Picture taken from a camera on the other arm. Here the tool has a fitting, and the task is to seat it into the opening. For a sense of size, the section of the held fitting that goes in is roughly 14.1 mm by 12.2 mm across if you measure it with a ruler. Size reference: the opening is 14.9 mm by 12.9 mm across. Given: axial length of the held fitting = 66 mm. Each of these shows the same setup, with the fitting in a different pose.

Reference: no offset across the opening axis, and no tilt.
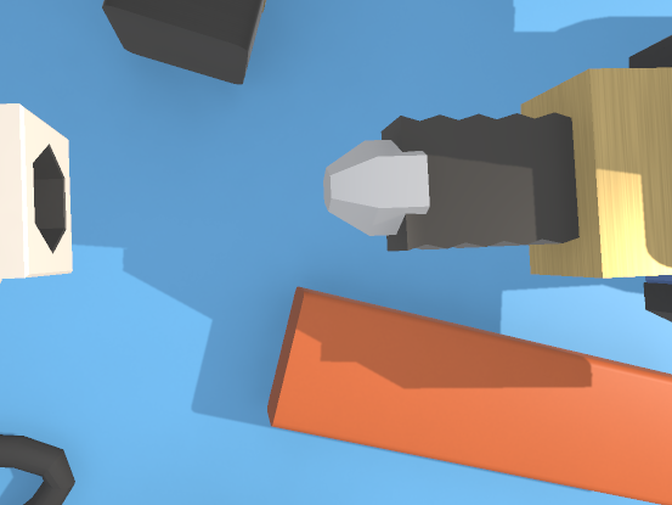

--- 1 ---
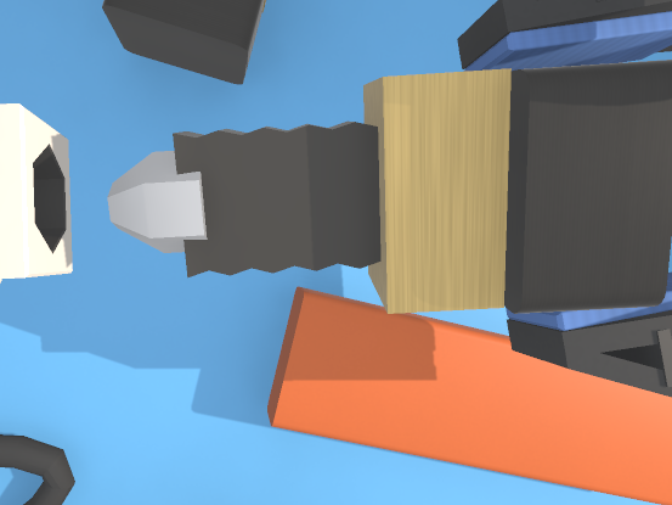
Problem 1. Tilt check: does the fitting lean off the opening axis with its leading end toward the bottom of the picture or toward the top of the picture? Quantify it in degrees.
down, 1°

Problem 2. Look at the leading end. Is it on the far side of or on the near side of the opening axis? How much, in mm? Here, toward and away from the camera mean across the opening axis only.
near side, 1.4 mm

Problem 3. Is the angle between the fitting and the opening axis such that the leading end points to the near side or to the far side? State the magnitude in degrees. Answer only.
far side, 7°

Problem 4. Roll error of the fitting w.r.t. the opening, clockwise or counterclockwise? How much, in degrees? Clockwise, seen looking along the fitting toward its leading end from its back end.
counterclockwise, 14°

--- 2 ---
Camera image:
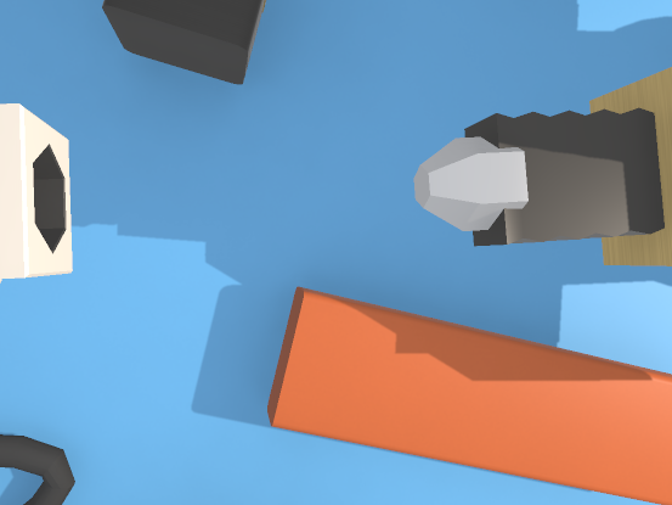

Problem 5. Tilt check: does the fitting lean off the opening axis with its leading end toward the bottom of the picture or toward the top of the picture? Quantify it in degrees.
down, 1°

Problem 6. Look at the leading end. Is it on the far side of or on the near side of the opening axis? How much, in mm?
0.0 mm

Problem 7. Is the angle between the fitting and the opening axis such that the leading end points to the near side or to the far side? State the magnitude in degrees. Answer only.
near side, 2°

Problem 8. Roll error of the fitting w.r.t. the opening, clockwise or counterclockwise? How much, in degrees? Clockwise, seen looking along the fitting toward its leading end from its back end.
0°

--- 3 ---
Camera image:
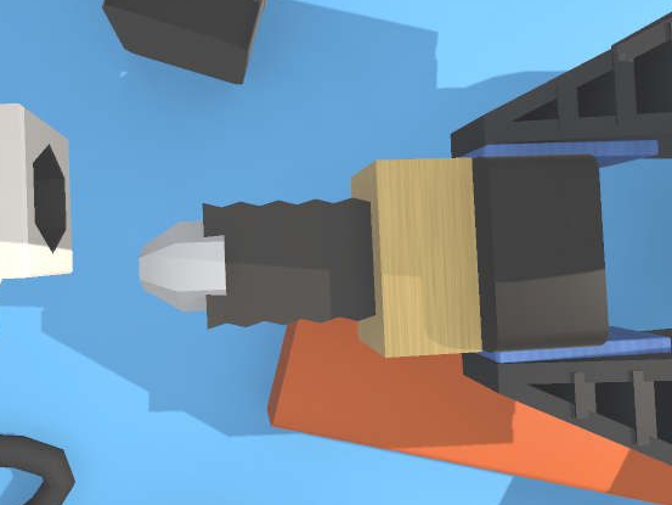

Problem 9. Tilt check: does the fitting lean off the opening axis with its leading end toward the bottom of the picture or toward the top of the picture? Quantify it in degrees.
0°

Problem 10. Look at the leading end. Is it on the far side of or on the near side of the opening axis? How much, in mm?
far side, 8.3 mm

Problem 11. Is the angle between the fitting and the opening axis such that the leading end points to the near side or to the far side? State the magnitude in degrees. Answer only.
far side, 1°

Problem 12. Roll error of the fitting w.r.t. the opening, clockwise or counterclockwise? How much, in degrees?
0°

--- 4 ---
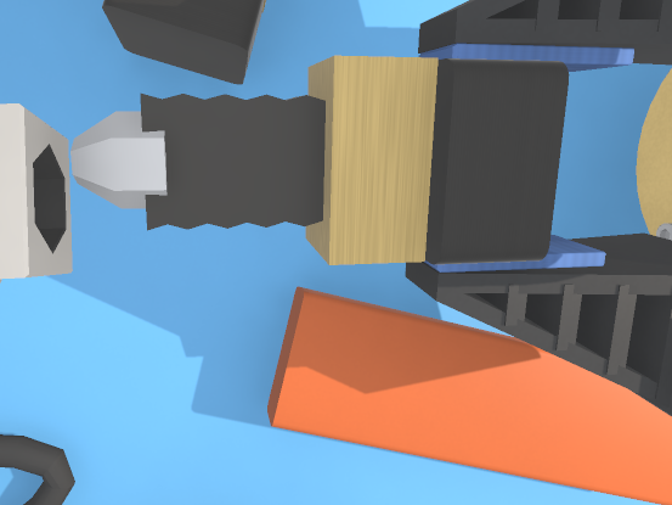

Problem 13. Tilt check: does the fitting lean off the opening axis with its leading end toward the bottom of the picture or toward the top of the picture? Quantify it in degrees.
up, 1°

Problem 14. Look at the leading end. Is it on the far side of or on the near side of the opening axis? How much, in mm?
far side, 3.2 mm

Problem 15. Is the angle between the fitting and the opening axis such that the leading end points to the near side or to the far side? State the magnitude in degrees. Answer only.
near side, 3°

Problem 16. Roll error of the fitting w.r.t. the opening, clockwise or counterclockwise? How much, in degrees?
counterclockwise, 15°

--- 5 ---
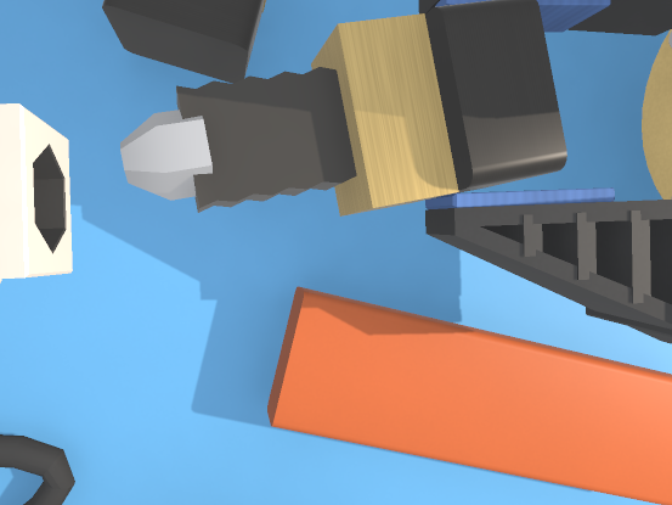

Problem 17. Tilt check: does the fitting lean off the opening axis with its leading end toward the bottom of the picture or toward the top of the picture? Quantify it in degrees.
down, 8°

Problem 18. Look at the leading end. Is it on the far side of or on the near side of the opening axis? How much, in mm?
far side, 9.6 mm

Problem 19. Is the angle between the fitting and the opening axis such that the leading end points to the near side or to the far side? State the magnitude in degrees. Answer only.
near side, 6°

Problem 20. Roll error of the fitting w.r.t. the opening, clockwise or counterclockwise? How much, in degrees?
counterclockwise, 1°

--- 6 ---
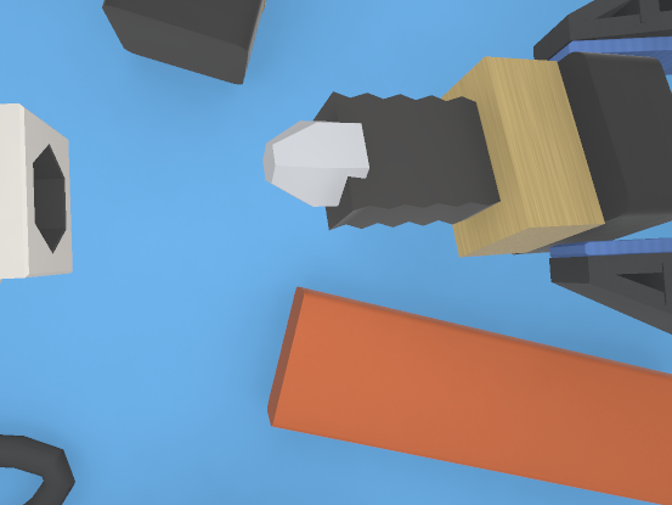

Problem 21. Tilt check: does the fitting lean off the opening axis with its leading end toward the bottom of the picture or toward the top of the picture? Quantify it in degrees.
up, 1°

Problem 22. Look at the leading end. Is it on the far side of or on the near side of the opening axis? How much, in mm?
far side, 2.5 mm

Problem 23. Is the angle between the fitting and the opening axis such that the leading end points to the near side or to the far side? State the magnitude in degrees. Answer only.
near side, 12°

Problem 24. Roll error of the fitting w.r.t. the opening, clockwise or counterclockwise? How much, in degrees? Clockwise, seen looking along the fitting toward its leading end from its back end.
clockwise, 14°

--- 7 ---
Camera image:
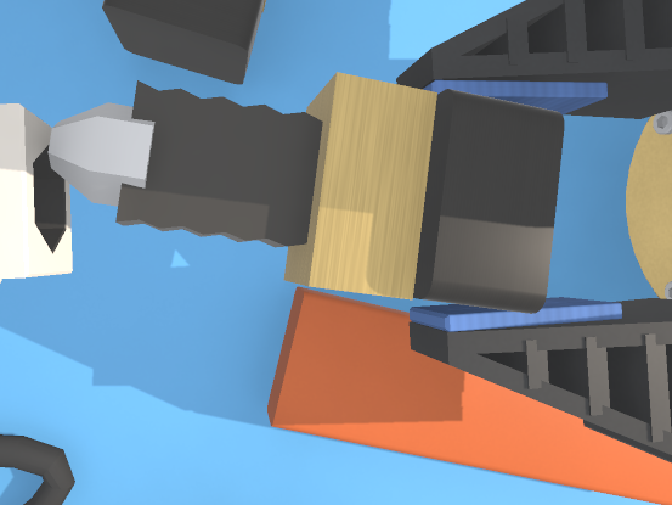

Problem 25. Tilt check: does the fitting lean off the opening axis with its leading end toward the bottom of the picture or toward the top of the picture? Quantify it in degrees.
up, 11°

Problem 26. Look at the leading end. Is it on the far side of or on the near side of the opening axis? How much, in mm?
near side, 0.6 mm

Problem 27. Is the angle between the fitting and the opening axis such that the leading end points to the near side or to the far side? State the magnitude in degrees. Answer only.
near side, 3°

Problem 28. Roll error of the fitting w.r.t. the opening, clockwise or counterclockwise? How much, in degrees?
0°
